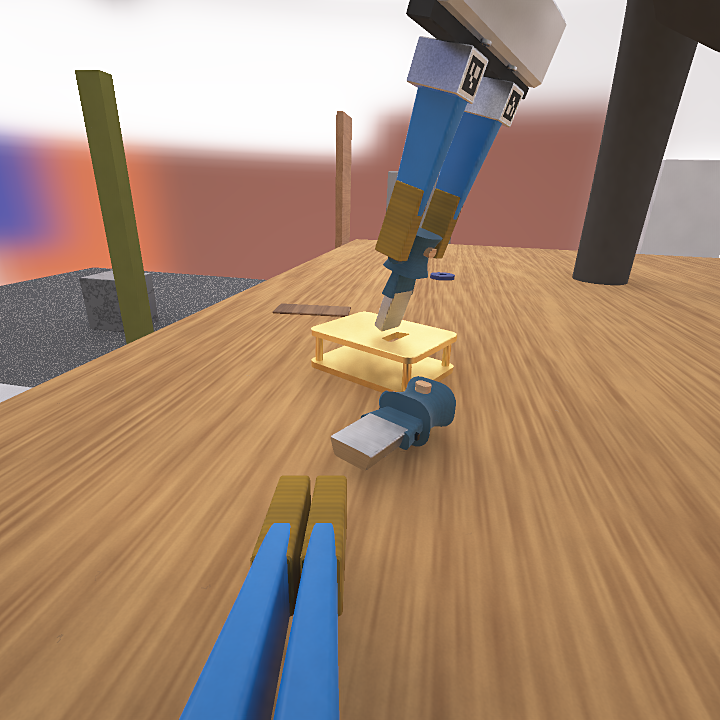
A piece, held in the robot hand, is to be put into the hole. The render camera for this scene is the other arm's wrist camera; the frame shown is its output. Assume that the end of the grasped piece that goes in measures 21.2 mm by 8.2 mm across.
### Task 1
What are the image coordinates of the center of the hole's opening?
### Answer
[394, 336]
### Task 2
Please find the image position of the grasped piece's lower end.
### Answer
[386, 326]
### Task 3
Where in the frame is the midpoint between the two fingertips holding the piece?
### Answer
[410, 254]
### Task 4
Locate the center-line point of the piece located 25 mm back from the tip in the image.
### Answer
[398, 289]
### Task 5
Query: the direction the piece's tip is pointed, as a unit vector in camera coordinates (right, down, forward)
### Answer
[-0.28, 0.84, 0.47]
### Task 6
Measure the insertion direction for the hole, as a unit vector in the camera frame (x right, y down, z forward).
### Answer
[-0.03, 0.93, 0.37]
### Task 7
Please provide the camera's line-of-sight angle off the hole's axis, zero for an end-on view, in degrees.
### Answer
72
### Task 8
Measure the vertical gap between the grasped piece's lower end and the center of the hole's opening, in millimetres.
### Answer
5.4
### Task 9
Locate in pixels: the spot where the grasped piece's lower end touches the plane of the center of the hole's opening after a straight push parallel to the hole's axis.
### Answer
[385, 334]
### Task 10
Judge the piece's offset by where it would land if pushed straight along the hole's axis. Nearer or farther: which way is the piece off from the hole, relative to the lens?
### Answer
Farther
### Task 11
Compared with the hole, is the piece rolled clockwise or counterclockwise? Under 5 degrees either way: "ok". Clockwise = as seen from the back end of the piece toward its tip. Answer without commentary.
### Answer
ok
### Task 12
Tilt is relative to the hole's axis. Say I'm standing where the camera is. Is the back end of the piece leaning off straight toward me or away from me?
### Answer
Toward
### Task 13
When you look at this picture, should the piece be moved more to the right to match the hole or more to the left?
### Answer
right
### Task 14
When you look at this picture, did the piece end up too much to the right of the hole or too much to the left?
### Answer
left
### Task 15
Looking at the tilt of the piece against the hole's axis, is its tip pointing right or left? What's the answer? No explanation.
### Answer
left
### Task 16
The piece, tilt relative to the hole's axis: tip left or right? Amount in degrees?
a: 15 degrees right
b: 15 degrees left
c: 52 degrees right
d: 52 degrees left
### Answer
b
